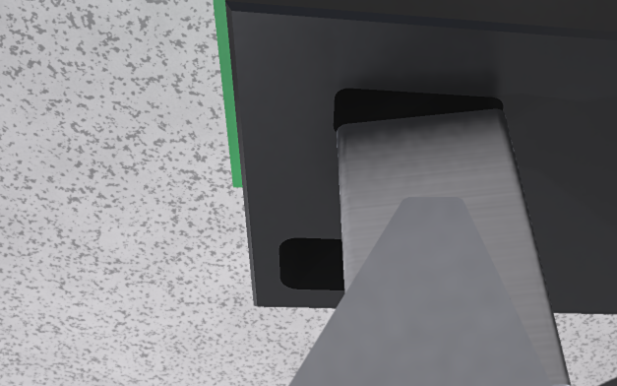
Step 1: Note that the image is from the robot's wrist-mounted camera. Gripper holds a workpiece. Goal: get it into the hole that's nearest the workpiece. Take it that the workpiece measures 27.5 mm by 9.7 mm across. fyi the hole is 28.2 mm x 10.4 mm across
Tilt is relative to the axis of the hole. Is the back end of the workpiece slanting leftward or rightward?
It slants rightward.
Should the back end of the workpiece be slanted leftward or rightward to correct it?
It should be slanted leftward.
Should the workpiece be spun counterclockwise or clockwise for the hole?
Clockwise
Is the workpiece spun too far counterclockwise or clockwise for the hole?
Counterclockwise
